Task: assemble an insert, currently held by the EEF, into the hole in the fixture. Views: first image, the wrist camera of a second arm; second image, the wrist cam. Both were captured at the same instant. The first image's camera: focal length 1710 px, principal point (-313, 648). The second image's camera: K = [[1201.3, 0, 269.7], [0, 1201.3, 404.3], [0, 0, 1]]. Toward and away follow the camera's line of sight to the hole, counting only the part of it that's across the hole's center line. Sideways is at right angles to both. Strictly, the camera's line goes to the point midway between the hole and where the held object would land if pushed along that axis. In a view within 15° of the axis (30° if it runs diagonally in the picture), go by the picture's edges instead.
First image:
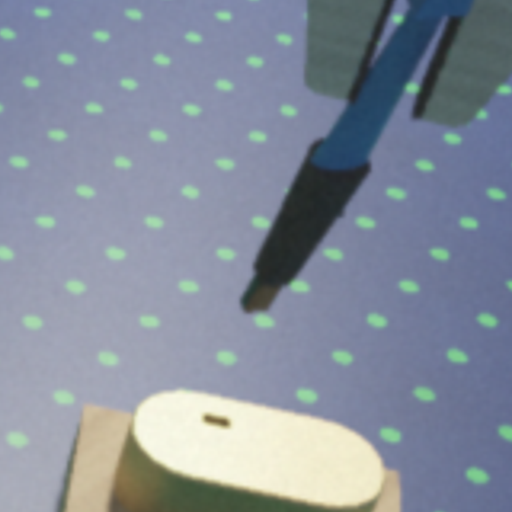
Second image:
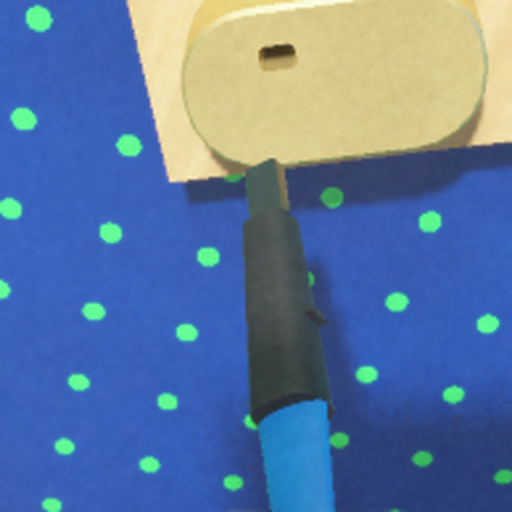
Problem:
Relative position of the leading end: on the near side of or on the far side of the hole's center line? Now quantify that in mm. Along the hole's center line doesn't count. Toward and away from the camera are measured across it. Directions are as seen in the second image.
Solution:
Far side, 3.0 mm
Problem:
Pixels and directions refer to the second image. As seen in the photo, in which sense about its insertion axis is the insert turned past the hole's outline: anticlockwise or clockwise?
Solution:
anticlockwise
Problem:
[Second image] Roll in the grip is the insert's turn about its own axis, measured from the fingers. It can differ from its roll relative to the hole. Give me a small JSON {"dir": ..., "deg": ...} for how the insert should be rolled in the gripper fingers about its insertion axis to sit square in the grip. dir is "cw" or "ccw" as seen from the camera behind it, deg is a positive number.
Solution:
{"dir": "cw", "deg": 30}
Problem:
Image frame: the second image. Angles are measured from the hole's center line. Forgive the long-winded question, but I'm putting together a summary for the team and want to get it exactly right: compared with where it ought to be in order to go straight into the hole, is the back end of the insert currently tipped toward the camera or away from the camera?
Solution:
Away
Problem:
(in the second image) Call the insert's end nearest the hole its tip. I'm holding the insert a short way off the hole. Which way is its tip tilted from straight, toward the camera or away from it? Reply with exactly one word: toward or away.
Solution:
toward
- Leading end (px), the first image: (254, 305)
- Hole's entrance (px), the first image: (217, 420)
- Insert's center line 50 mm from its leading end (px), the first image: (391, 71)
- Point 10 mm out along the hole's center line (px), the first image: (235, 371)
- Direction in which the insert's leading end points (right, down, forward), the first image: [-0.04, 0.41, 0.91]
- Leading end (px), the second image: (264, 170)
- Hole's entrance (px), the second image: (277, 57)
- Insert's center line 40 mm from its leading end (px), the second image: (298, 470)
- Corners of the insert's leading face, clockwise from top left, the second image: (242, 171), (273, 155), (286, 169), (255, 184)
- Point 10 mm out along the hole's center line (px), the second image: (275, 92)
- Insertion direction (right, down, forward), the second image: [0.03, -0.65, 0.76]
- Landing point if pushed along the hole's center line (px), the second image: (270, 79)
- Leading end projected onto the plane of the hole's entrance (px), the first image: (208, 429)
